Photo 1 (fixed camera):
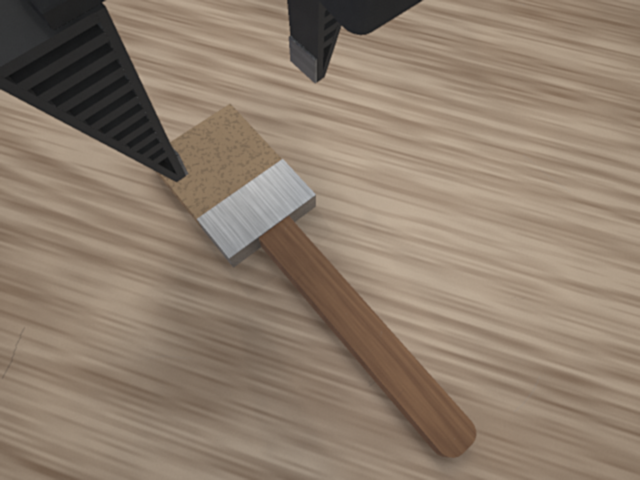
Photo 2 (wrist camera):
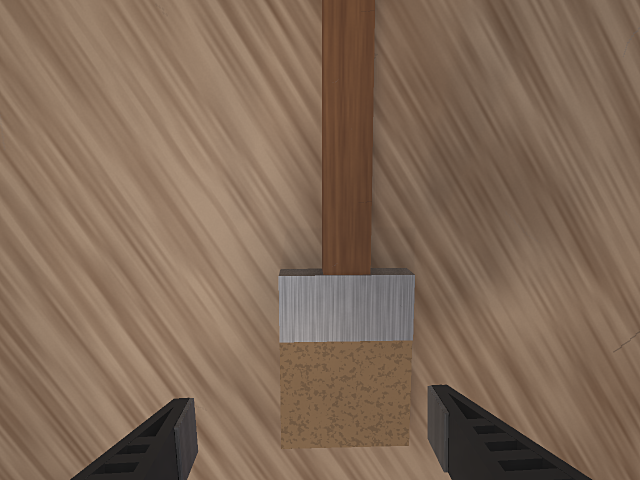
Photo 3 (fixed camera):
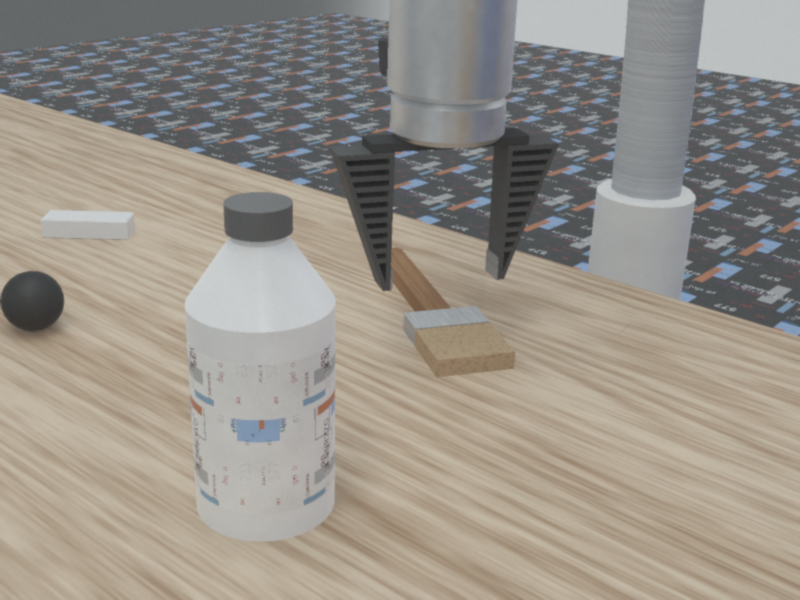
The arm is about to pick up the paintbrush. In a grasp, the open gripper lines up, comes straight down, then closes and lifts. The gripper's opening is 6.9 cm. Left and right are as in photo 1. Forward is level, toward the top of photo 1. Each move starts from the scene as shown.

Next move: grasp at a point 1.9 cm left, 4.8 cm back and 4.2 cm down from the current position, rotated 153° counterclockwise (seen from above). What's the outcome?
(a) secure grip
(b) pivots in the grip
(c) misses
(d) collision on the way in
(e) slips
d

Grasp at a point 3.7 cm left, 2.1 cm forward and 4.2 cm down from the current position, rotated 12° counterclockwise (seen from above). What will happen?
It slips out as the fingers close.

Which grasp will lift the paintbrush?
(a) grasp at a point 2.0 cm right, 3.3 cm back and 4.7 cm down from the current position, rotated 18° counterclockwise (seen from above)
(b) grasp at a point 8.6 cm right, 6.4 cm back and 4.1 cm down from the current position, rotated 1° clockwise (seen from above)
(a)

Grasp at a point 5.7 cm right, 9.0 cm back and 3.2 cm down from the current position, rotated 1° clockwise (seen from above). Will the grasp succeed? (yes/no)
no

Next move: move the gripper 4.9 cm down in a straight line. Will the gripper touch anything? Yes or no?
Yes

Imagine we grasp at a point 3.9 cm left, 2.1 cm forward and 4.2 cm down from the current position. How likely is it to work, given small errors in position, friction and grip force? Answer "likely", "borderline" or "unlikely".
borderline

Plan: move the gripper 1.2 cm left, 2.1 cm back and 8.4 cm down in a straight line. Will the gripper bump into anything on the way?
Yes.
